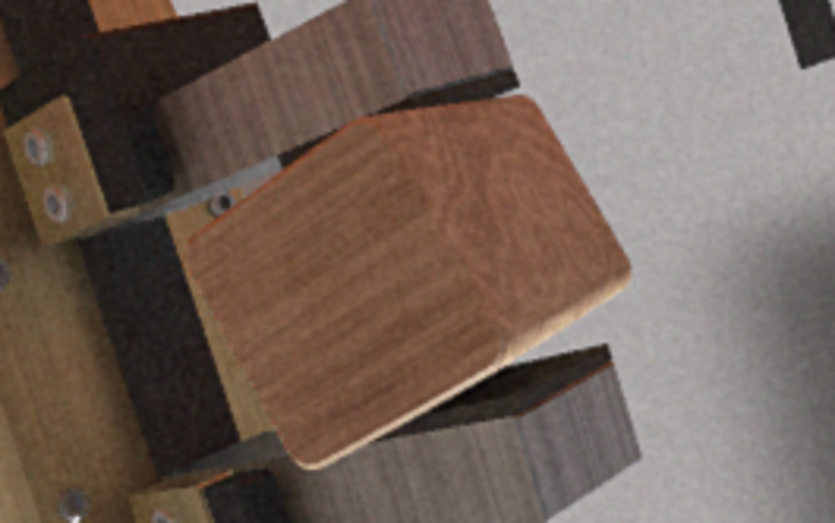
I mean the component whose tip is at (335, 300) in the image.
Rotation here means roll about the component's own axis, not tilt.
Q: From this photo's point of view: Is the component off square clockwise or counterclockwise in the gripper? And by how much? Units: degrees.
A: counterclockwise, 13 degrees
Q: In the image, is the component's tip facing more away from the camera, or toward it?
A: toward
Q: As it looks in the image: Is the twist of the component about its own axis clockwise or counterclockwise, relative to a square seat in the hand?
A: counterclockwise
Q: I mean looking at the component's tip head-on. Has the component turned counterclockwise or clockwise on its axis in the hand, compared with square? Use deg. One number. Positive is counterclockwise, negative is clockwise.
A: +13
